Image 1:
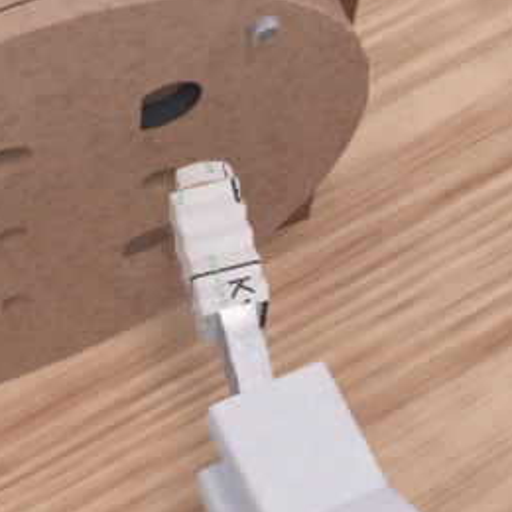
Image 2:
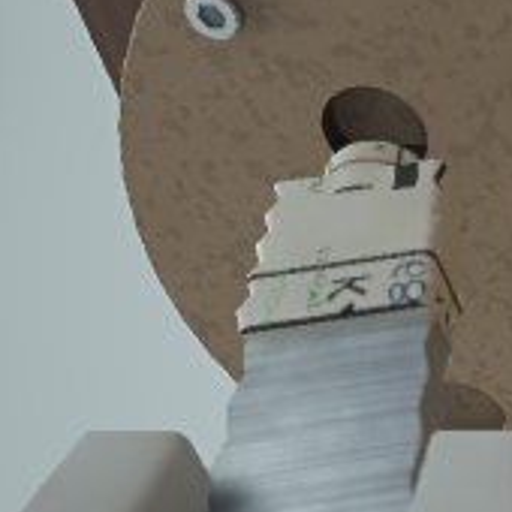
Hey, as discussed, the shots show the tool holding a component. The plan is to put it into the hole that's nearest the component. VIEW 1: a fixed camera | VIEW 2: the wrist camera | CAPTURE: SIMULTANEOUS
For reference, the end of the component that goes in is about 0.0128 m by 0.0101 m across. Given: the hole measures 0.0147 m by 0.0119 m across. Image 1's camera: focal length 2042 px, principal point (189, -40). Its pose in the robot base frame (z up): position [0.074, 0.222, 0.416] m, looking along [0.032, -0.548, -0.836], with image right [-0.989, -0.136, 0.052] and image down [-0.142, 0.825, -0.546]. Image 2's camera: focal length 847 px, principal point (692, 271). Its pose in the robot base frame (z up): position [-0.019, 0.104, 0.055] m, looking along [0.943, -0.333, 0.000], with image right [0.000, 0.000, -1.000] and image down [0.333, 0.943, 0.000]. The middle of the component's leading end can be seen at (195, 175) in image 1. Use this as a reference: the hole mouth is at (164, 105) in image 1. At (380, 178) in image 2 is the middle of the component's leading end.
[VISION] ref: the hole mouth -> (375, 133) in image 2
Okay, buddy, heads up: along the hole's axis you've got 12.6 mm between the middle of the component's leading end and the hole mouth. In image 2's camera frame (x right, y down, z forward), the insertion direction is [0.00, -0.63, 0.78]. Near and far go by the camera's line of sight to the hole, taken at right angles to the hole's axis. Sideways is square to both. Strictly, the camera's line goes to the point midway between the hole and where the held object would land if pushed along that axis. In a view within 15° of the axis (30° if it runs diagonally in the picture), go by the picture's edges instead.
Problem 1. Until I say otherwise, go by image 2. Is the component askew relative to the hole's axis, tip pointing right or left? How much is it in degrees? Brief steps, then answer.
Tip at (380, 178)
30 mm back along its center line: (347, 368)
If it were straight, that would be at (294, 339)
The difference has a component of 60.9 px right
At about 10.3 px/mm, that's 60.9 / 10.3 = 5.9 mm
Its tail end leans asin(5.9 / 30) = 11° that way, so its tip points left
So: 11 degrees left

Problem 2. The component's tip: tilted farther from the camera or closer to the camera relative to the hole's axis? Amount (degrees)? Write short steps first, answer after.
If it were straight, the component would be seen about 38° from end-on
It's seen about 42° from end-on
Its tail end leans 42 - 38 = 4° farther from the camera, so its tip points closer to the camera
So: 4 degrees closer

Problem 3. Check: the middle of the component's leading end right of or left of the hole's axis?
Right

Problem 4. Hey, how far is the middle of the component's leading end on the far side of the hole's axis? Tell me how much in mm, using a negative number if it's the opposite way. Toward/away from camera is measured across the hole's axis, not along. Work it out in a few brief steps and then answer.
Image 2: tip at (380, 178), hole at (375, 133)
Image 1: tip at (195, 175), hole at (164, 105)
Let g be the gap along the axis, d the offset away from image 2's camera, and s the offset to the right in image 2
s ≈ 3.2 mm
In image 2 it looks 4.7 mm out along the axis: 0.58 g + 0.81 d - 0.02 s = 4.7
In image 1 it looks 13.3 mm out along the axis: 0.9 g - 0.33 d + 0.28 s = 13.3
Solving: g = 12.6 mm, d = -3.2 mm
So: -3.2

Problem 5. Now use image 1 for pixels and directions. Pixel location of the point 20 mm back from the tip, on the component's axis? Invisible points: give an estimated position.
(224, 282)

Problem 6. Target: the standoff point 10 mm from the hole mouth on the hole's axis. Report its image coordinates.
(187, 152)

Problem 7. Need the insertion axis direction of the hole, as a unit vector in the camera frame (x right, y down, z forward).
[-0.40, -0.78, 0.48]

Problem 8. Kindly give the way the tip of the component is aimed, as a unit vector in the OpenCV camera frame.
[-0.25, -0.88, 0.40]

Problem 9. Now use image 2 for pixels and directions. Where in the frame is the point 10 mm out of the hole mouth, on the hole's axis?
(353, 171)

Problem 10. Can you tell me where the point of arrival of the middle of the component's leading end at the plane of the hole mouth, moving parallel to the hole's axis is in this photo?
(406, 129)

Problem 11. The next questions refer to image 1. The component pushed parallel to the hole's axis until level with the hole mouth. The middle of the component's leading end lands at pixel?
(166, 116)

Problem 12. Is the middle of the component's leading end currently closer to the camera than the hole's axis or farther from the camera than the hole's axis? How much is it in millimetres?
4.5 mm farther

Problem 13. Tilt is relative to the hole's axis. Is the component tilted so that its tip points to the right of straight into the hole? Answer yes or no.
yes
